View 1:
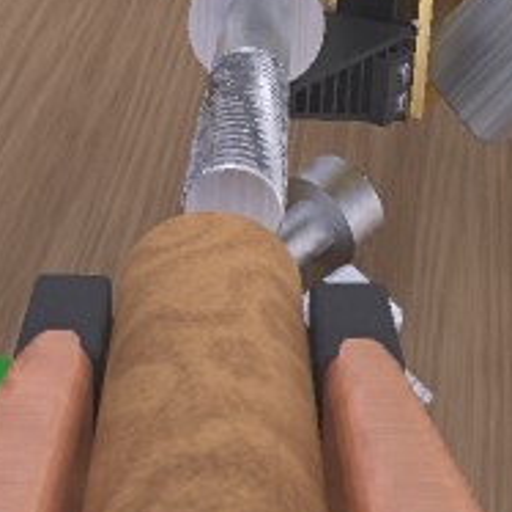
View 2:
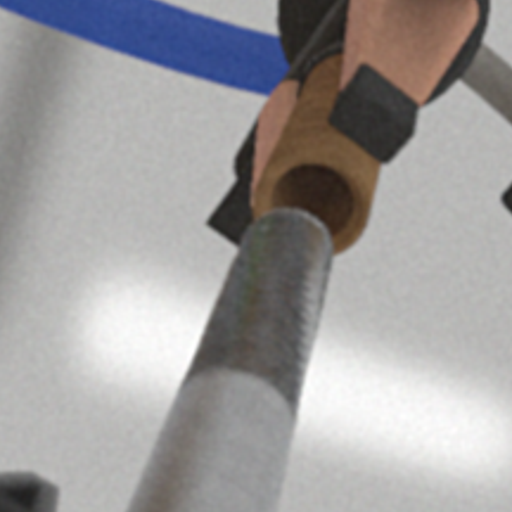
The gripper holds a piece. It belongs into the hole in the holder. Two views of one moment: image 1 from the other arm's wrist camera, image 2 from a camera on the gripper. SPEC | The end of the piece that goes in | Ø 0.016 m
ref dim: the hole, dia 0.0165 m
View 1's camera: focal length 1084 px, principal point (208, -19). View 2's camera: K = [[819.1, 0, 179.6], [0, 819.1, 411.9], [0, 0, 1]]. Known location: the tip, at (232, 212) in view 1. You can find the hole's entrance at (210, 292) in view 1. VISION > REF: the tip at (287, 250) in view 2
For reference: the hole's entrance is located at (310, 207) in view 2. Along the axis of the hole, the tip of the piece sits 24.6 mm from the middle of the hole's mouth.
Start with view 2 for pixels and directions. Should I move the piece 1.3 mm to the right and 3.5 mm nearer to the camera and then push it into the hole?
Not yet. That move goes the wrong way. Swing the piece's tail end 4 degrees further from the camera, pivoting on its tip. Move the piece 1.3 mm to the right and 3.5 mm further from the camera. Then guide it straight in.
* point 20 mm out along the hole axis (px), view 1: (212, 212)
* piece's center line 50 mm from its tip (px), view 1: (248, 83)
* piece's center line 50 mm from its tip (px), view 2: (230, 426)
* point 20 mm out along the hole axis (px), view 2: (292, 257)
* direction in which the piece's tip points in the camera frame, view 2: [0.24, -0.59, 0.77]
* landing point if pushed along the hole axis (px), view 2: (309, 189)
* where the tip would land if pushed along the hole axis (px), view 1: (233, 309)
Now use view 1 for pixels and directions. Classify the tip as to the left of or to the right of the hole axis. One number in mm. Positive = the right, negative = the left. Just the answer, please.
+2.9
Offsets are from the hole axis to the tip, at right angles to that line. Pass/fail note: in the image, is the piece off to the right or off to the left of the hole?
Off to the right
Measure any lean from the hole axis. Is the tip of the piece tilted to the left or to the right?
The tip is tilted to the left.
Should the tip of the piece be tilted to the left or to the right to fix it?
The tip should be tilted to the right.
